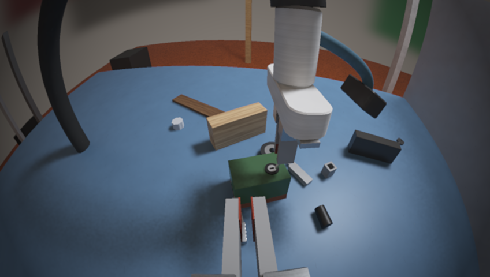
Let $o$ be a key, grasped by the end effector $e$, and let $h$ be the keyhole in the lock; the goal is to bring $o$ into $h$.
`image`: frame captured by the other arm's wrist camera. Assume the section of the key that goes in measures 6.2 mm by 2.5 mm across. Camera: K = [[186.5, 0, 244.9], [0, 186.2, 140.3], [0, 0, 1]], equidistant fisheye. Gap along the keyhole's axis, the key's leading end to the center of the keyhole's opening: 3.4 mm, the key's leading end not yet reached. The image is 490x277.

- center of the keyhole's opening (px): (271, 168)
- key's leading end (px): (275, 168)
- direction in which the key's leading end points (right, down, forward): [-0.26, 0.63, 0.73]
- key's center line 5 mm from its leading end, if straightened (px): (275, 165)
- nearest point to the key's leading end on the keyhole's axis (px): (272, 166)
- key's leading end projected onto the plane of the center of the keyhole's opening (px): (275, 169)

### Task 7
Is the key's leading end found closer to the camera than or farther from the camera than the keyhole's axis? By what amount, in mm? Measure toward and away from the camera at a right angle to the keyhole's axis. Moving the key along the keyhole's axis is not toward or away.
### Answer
2.2 mm closer

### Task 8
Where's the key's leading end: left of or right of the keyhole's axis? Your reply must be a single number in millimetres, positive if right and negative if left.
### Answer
+5.2

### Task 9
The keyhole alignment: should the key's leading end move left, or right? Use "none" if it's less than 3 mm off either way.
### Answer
left

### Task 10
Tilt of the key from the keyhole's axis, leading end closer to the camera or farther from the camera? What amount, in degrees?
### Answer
Hard to tell from this view: probably between 0.0° and 48.0° farther. A closer look or another angle would help.

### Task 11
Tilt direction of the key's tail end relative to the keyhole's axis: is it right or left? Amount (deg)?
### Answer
Unclear from this view: probably between 7.0° right and 43.0° right. I'd look again from closer, or from another side.

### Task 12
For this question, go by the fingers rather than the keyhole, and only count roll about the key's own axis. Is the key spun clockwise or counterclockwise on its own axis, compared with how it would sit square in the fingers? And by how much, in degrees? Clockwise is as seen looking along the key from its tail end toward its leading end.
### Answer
Unclear from this view: somewhere between 27.0° clockwise and 45.0° counterclockwise. A closer look or another angle would help.

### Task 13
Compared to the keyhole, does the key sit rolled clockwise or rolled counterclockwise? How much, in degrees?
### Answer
Hard to tell from this view: probably between 21.0° clockwise and 51.0° counterclockwise. A closer look or another angle would help.
